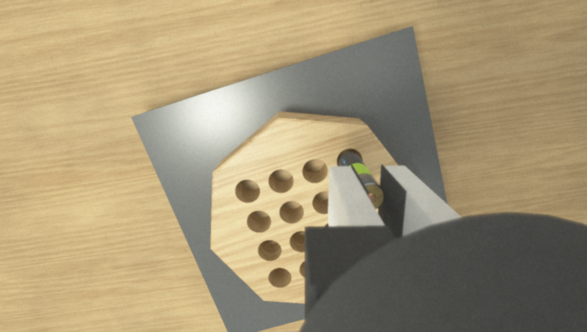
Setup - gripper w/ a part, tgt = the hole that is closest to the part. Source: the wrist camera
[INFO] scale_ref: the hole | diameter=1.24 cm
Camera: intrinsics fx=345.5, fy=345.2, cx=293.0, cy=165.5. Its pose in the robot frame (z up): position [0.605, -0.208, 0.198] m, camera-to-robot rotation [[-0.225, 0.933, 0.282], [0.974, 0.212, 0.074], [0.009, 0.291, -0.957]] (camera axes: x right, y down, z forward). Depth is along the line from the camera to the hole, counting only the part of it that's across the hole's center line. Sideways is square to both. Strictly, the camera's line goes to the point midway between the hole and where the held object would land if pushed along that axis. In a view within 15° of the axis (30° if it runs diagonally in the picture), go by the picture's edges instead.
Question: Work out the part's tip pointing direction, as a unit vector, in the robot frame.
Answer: [0.00, 0.00, -1.00]
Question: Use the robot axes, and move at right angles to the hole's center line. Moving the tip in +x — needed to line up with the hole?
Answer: no
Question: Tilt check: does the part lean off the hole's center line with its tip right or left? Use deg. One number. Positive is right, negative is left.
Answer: 0
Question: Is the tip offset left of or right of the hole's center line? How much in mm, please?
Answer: left, 0.4 mm
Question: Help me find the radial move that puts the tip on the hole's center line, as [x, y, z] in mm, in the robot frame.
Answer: [-0.8, -0.2, 0.0]
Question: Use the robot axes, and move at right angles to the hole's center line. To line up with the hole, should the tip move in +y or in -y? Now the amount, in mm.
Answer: -y, 0.2 mm
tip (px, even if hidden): (349, 162)
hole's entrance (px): (349, 161)
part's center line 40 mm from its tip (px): (367, 193)
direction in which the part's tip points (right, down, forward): [-0.01, -0.29, 0.96]
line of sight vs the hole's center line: 19 degrees
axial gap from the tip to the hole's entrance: 0.2 mm
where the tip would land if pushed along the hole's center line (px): (349, 162)
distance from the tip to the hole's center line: 0.8 mm
